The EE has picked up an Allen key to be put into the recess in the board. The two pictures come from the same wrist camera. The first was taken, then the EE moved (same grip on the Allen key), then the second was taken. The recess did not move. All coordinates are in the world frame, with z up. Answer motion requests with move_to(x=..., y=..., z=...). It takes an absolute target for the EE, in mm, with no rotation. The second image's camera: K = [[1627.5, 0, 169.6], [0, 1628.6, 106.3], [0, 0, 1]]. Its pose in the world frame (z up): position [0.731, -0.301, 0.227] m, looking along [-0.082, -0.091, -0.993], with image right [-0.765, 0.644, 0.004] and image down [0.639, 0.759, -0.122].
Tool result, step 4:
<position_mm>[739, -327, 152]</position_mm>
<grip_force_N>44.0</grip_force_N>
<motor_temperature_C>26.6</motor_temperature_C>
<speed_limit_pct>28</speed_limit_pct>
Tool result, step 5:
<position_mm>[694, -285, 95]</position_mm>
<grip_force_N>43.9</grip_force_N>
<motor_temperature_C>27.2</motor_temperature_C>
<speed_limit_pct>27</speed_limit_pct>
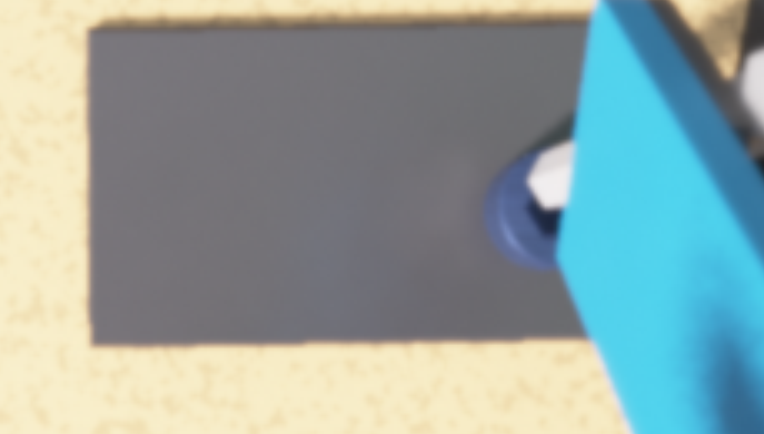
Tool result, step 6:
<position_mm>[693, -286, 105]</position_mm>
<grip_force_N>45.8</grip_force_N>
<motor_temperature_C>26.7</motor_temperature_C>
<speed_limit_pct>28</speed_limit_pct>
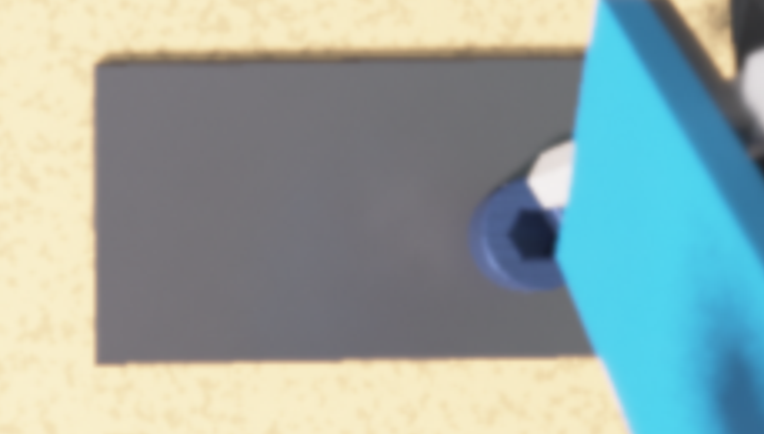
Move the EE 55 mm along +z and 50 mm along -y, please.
move_to(x=693, y=-336, z=160)
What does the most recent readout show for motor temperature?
26.7 C
